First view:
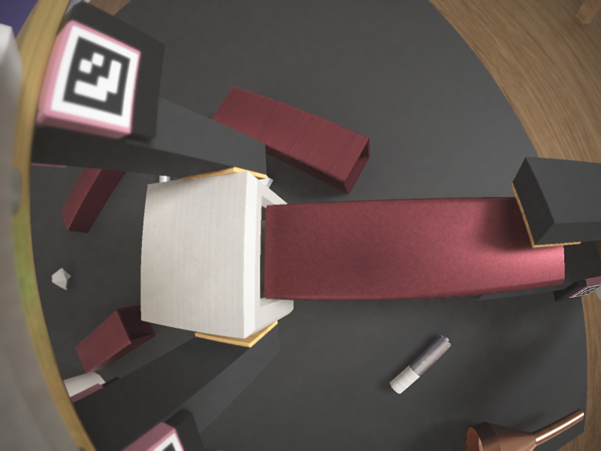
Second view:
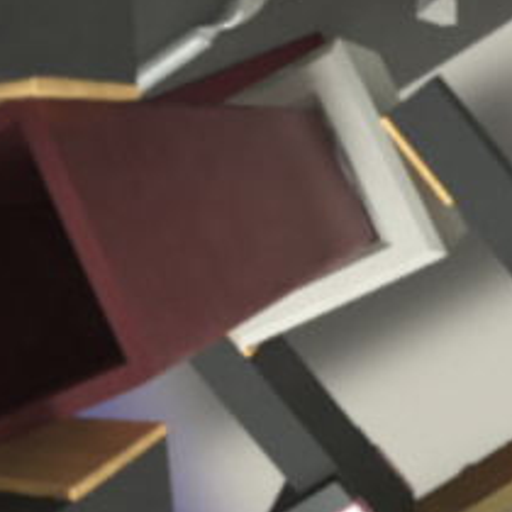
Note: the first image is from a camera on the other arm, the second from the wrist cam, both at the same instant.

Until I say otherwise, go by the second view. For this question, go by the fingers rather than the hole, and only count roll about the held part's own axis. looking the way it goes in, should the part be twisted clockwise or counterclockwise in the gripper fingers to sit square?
clockwise
